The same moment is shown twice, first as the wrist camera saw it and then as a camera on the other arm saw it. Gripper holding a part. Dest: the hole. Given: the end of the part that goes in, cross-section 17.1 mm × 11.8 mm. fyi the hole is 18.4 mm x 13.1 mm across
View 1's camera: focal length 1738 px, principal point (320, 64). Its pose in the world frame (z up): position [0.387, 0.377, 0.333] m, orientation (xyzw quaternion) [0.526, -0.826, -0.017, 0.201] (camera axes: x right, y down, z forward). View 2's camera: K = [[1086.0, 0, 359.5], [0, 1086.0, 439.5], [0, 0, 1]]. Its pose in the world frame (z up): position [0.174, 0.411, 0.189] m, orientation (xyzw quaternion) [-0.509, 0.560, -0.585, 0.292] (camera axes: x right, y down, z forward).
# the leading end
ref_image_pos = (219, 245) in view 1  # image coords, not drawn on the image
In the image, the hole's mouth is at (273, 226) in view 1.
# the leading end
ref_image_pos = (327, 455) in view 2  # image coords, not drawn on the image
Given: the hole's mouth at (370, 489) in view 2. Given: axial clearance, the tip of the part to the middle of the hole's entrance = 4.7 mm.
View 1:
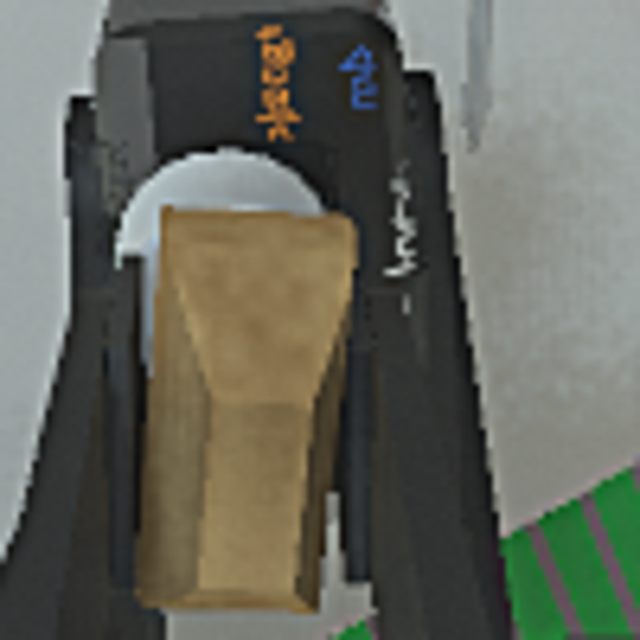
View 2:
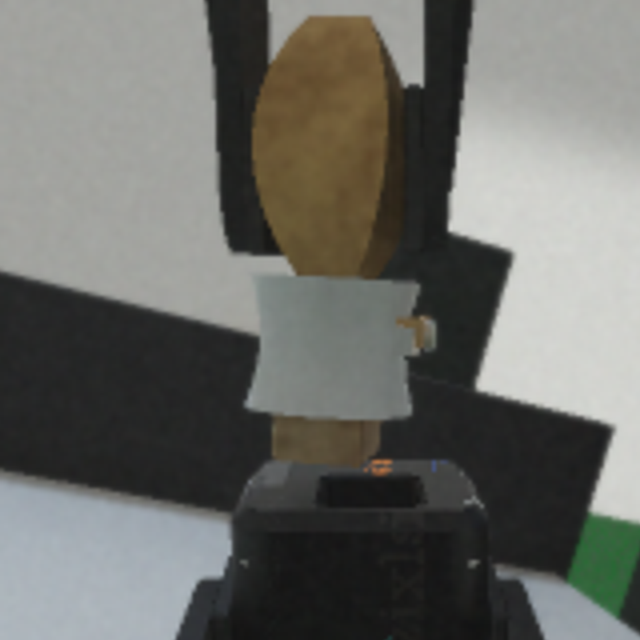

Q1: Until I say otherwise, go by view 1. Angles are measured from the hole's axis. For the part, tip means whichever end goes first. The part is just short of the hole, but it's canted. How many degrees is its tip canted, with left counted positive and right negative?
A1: +3.0°
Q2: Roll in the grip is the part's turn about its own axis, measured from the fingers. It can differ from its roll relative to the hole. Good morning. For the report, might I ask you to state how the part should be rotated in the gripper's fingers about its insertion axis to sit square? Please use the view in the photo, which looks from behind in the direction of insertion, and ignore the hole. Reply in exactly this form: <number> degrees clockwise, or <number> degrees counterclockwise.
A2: 5.0 degrees counterclockwise
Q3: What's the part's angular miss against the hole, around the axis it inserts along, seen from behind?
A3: 9.1 degrees clockwise
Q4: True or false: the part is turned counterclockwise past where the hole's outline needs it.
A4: False
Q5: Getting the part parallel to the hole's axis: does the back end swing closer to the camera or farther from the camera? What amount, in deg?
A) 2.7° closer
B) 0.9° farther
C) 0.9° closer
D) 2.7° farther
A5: D
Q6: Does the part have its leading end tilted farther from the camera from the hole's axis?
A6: yes
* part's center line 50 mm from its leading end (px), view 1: (250, 466)
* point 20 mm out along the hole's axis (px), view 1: (278, 304)
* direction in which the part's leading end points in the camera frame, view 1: [-0.10, -0.25, 0.96]
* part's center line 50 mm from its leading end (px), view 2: (347, 72)
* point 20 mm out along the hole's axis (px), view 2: (370, 342)
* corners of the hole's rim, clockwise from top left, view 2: (324, 475), (415, 475), (422, 505), (319, 505)
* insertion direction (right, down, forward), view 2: [0.00, 0.98, 0.17]
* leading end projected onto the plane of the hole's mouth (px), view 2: (328, 489)
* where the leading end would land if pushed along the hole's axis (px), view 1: (219, 228)
